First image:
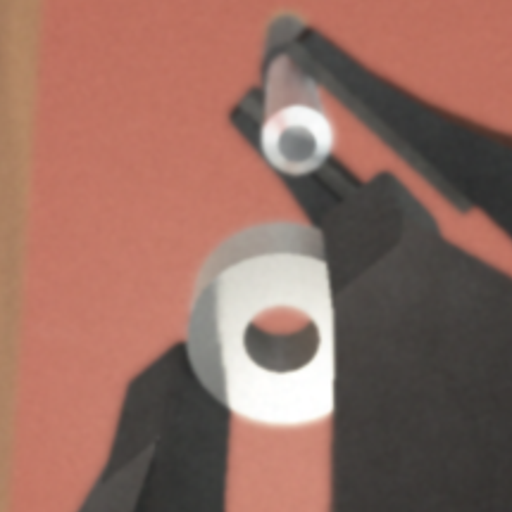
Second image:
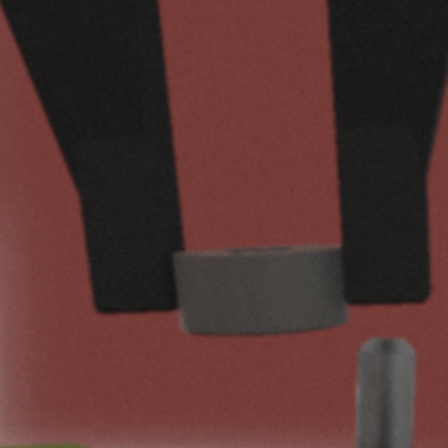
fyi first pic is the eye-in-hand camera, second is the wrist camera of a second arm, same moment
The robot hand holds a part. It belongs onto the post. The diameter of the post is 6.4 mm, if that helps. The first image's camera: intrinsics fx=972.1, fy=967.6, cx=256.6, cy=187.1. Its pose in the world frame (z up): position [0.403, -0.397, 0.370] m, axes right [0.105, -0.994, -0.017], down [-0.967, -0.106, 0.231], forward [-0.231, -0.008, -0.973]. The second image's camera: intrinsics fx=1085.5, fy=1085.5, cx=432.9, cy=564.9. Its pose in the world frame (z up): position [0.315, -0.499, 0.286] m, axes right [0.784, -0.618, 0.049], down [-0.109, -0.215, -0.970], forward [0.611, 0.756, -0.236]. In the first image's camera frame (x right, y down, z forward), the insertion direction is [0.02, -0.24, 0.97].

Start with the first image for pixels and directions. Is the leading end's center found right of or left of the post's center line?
Left
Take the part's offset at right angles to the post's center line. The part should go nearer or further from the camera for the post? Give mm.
Nearer, 15 mm.
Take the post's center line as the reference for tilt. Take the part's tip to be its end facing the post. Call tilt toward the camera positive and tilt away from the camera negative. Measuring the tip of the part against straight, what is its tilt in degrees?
+7°
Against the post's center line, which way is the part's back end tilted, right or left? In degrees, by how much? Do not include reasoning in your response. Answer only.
0°
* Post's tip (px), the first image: (297, 143)
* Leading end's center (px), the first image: (280, 301)
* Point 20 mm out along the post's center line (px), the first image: (302, 196)
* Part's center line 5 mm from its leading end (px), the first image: (281, 327)
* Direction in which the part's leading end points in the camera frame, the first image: [0.01, -0.35, 0.94]
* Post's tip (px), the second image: (387, 338)
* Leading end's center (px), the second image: (266, 325)
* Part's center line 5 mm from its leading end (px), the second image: (261, 274)
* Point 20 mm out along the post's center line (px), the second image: (393, 144)
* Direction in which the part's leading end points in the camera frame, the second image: [0.04, 0.94, 0.33]
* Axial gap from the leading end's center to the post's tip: 1 mm
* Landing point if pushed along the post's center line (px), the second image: (266, 336)
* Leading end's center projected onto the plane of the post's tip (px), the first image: (280, 297)
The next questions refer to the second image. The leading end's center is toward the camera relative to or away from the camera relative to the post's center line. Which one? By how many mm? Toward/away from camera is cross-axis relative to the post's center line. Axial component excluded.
Toward, 8 mm
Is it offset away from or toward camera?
Toward
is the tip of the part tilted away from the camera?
yes
